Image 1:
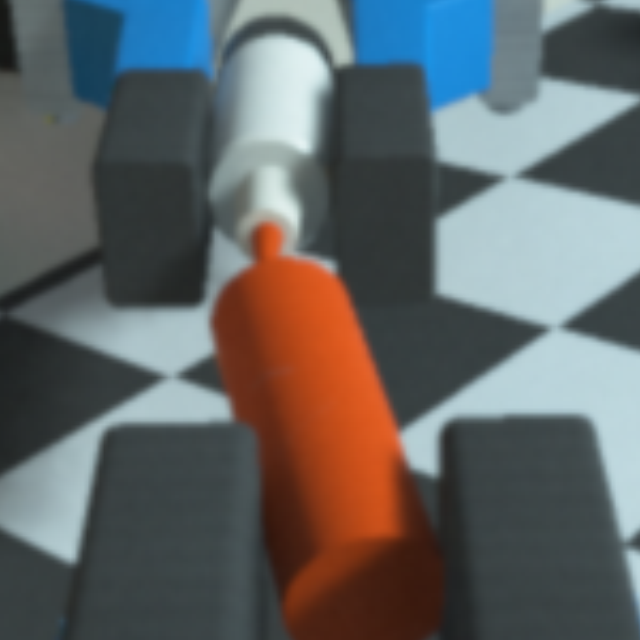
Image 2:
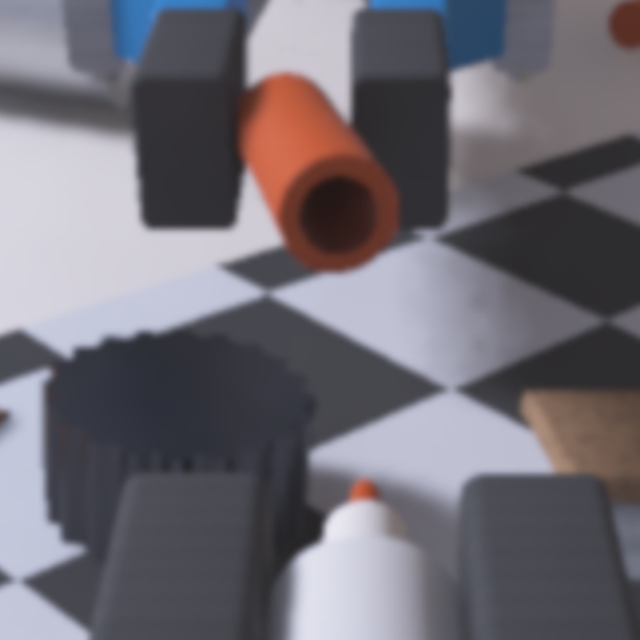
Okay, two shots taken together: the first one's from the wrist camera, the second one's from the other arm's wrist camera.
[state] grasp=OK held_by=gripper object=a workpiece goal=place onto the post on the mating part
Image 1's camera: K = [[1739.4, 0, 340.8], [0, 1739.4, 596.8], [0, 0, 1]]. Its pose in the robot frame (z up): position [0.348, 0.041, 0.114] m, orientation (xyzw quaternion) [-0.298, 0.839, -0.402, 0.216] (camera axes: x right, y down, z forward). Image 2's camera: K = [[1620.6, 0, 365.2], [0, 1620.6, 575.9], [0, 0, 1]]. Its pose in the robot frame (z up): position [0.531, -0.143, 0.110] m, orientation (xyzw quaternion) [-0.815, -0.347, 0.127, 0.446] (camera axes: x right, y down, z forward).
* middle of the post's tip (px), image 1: (265, 267)
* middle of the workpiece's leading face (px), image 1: (279, 317)
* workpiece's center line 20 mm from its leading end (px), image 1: (327, 470)
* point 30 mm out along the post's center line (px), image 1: (255, 429)
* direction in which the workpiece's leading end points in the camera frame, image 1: [-0.19, -0.65, 0.73]
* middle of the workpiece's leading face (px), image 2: (338, 215)
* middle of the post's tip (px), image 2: (365, 490)
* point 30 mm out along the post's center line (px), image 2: (365, 322)
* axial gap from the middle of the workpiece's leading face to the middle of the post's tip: 30 mm
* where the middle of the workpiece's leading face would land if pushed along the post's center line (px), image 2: (333, 371)
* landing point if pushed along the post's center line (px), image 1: (286, 163)
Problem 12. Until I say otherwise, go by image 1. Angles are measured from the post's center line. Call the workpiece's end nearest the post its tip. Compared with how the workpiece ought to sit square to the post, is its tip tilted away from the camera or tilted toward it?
Toward it
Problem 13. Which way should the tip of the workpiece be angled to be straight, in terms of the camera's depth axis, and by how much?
Away from the camera, 4°
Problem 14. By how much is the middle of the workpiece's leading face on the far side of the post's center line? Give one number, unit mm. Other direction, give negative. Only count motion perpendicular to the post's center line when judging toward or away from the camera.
-10
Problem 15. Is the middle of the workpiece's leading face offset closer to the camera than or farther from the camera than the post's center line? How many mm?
10 mm closer
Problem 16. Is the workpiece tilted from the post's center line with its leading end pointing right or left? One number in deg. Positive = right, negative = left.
-11
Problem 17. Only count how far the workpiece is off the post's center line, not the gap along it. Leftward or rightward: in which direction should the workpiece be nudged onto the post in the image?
Leftward
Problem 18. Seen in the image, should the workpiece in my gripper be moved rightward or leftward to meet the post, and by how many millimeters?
Leftward, 1 mm
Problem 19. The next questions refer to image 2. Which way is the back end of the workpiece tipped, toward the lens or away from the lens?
Away from the lens
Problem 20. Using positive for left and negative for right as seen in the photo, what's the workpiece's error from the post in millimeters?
+3 mm
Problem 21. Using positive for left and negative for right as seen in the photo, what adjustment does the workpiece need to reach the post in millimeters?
-3 mm
